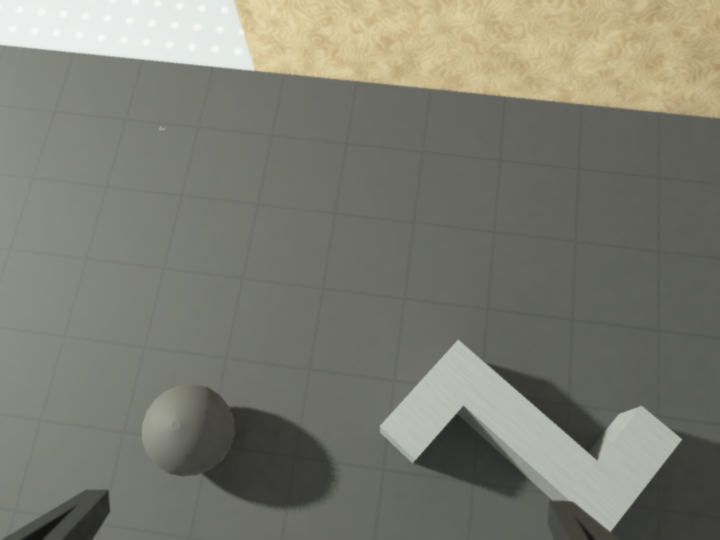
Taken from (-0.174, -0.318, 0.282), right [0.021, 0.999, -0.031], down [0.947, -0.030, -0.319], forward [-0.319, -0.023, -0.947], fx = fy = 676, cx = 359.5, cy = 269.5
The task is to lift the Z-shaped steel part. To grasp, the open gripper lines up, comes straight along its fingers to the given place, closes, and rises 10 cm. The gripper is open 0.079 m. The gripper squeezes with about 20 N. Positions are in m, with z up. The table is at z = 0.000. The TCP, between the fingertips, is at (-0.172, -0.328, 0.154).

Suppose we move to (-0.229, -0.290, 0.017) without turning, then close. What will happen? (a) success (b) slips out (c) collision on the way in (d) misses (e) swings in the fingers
b

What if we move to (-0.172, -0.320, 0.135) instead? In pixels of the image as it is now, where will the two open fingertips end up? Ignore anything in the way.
(178, 499) and (562, 508)

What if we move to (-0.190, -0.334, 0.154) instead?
(85, 403) and (503, 411)
